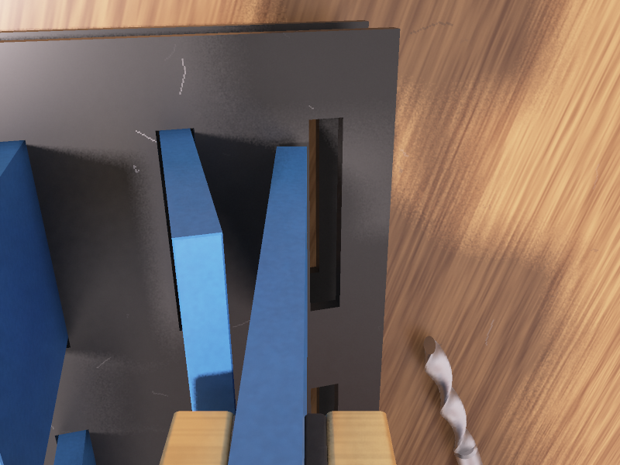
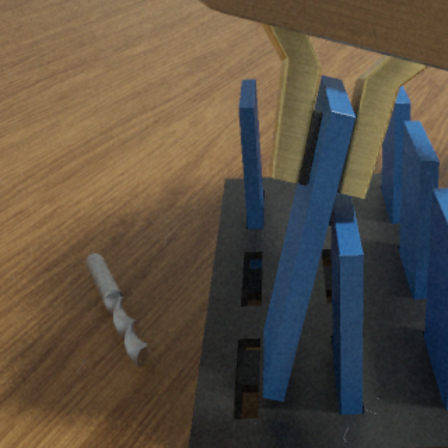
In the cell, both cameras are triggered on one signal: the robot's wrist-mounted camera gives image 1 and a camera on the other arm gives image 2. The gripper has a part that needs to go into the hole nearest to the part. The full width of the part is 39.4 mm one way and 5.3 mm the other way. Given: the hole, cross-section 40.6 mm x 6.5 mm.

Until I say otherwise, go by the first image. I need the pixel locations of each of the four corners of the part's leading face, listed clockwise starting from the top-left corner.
(276, 145), (306, 145), (307, 326), (281, 326)

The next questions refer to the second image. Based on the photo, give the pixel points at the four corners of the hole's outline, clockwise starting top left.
(238, 339), (260, 338), (258, 418), (232, 419)

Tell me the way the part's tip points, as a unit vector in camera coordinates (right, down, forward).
[-0.24, 0.83, 0.51]

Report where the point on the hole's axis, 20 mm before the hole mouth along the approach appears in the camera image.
(242, 310)

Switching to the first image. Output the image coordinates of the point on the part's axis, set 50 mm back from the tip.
(282, 449)

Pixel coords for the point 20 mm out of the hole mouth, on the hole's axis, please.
(359, 267)

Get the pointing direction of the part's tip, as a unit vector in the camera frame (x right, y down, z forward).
[0.00, -0.46, 0.89]

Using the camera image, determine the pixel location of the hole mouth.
(325, 220)

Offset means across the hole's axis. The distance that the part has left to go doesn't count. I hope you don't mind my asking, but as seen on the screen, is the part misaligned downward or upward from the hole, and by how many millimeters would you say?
Downward, 3.2 mm

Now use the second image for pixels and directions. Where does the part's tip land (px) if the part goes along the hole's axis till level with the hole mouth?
(273, 368)

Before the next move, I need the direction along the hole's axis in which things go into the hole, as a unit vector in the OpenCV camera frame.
[0.02, 0.81, 0.58]

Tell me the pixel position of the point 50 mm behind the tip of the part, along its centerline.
(315, 186)

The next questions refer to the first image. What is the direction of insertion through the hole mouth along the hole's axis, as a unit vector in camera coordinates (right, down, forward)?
[-0.26, -0.40, 0.88]

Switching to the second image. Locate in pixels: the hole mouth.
(247, 376)

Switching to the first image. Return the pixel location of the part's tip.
(293, 243)

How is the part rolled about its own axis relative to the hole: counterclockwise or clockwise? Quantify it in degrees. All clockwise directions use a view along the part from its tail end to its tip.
0 deg

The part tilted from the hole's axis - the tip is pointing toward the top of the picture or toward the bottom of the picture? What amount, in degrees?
up, 3 deg

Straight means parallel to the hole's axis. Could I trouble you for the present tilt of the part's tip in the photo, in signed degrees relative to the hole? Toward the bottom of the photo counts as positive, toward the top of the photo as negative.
-3°

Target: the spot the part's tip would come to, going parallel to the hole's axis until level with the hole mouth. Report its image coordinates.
(291, 239)

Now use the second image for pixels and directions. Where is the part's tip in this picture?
(273, 363)

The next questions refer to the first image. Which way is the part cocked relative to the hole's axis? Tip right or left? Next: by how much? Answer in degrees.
right, 15 deg
